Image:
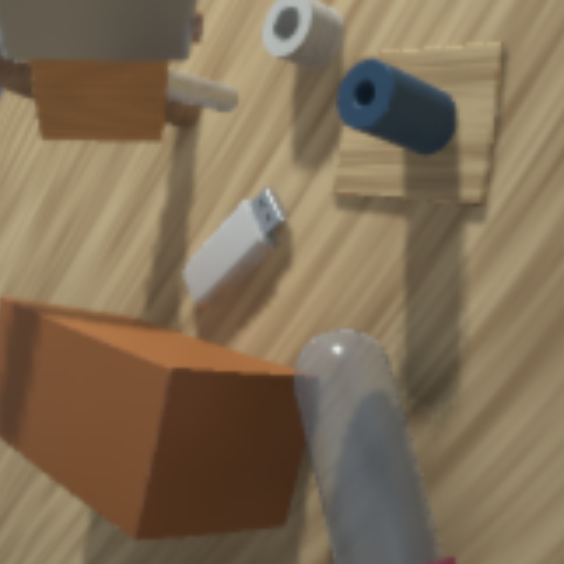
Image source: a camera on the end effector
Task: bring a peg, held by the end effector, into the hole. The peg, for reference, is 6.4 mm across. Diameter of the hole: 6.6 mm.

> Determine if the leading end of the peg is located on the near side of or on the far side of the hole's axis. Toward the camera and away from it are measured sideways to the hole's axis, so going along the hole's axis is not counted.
far side

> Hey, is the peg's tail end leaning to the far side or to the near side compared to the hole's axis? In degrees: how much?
near side, 3.4 deg

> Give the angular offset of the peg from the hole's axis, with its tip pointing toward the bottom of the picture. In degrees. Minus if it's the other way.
-3.3
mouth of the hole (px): [363, 93]
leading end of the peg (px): [235, 101]
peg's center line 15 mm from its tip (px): [184, 88]
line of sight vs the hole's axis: 43.4 deg
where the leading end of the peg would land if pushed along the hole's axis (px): [336, 137]
